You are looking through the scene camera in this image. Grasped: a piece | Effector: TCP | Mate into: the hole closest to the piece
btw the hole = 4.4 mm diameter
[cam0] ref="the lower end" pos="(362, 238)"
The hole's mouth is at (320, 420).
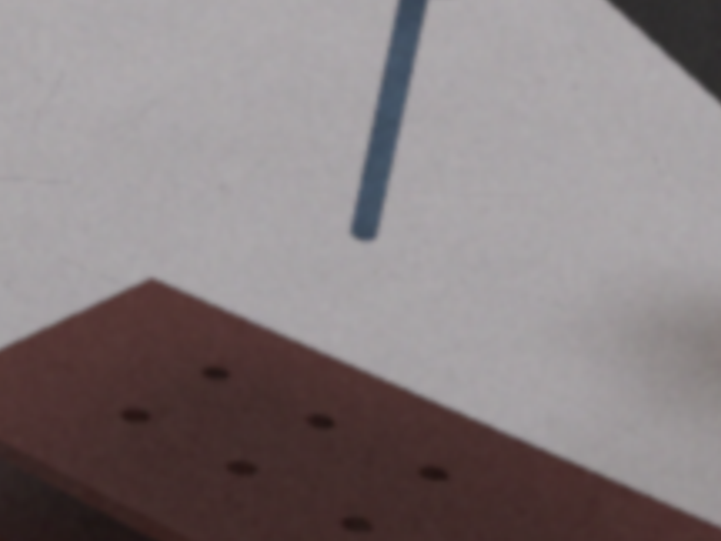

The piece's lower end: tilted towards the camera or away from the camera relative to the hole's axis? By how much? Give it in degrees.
2° towards
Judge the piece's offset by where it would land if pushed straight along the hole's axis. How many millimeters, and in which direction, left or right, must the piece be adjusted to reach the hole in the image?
2.0 mm, left
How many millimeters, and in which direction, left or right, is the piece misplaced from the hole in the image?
2.0 mm, right
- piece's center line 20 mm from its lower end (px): (389, 109)
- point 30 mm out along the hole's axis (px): (347, 241)
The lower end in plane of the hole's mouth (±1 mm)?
no
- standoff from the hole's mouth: 30.3 mm
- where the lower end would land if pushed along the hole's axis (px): (335, 418)
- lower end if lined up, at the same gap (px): (347, 239)
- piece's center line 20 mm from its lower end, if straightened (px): (382, 110)
